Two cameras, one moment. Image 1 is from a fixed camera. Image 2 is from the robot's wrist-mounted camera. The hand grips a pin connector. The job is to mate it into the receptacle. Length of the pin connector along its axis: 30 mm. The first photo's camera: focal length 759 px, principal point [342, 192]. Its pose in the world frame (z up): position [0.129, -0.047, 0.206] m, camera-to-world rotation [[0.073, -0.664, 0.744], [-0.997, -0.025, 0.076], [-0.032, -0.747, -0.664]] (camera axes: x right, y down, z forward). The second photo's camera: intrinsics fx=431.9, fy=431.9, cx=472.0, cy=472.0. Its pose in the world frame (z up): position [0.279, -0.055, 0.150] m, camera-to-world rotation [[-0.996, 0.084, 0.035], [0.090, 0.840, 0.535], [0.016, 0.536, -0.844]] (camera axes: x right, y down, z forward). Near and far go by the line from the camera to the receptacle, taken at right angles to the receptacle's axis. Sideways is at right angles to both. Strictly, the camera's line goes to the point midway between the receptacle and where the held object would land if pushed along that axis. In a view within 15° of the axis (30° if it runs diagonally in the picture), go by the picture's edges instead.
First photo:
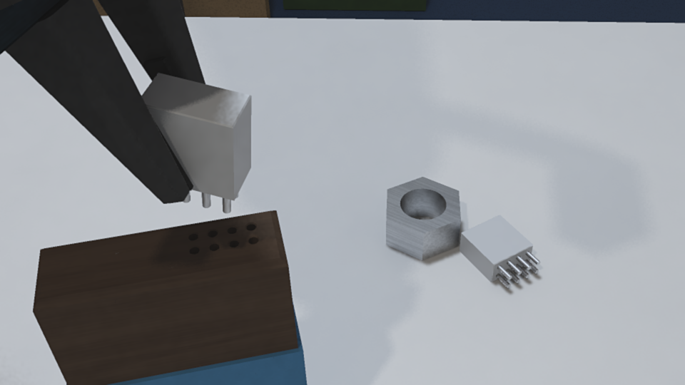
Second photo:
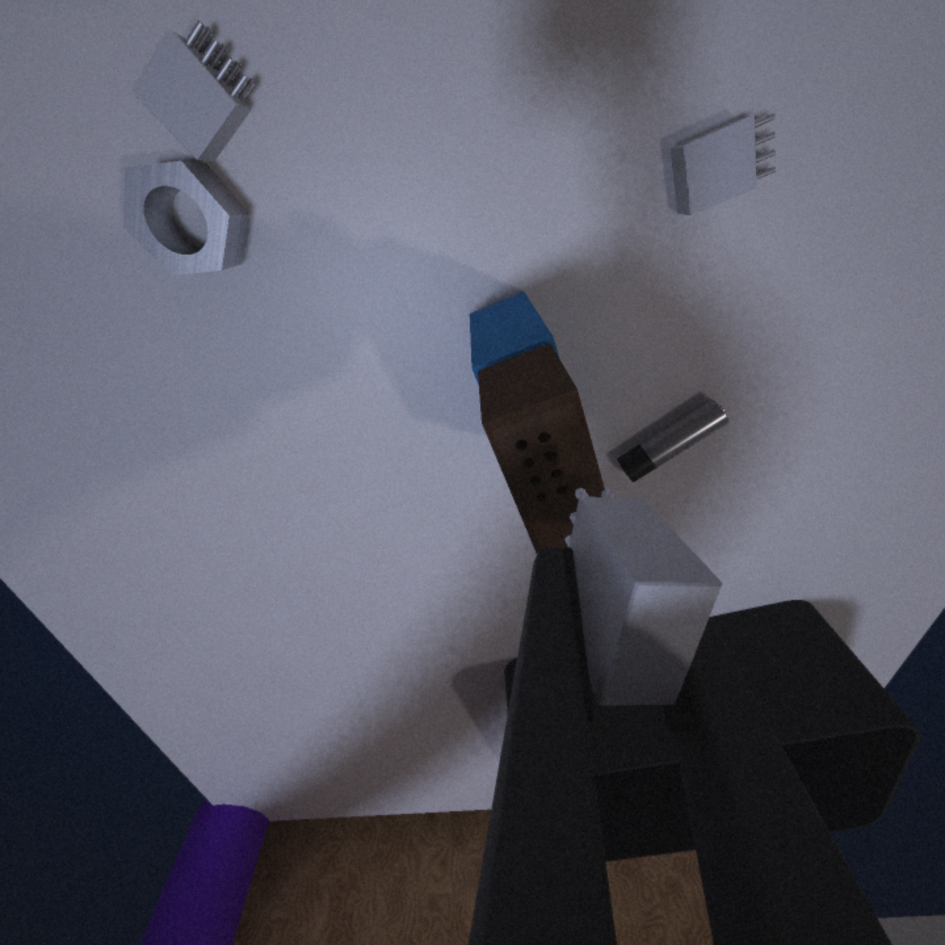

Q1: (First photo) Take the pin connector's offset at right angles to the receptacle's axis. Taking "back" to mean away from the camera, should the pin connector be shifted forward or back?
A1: back
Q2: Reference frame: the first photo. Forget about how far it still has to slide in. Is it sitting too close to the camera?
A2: Yes
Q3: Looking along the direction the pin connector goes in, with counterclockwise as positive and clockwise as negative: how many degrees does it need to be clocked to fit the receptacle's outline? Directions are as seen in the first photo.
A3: 27°
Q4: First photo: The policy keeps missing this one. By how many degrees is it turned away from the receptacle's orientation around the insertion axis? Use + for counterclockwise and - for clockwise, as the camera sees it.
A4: -27°
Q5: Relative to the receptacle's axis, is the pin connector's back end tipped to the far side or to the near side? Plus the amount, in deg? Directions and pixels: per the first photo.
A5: 7° to the near side
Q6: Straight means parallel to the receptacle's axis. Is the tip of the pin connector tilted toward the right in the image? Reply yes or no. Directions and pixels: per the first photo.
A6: no
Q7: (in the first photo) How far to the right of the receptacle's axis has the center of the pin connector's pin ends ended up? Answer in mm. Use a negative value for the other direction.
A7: -3.3
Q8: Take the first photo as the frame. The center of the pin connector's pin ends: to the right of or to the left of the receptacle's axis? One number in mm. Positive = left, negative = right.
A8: 3.3
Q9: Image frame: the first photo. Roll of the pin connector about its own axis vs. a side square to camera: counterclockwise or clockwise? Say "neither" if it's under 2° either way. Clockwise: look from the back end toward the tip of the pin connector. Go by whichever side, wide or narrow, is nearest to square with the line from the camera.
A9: clockwise
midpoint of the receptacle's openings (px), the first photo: [223, 238]
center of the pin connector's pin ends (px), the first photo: [200, 195]
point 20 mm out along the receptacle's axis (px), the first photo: [211, 179]
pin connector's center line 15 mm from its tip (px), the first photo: [197, 149]
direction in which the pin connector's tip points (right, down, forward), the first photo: [-0.09, 0.68, 0.72]
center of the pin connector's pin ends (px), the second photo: [585, 528]
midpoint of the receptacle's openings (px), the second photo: [542, 469]
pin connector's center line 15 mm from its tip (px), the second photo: [615, 578]
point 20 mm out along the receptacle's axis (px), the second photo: [559, 524]
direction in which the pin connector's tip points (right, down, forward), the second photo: [-0.08, -0.41, 0.91]
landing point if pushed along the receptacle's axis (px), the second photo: [565, 473]
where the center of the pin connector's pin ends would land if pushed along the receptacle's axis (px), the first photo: [212, 252]
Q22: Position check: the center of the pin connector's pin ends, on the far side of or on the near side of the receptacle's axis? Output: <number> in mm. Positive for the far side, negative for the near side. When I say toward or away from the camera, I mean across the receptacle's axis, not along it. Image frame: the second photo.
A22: 3.1
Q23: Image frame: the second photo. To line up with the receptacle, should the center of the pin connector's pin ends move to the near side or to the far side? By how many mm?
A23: 3.1 mm to the near side
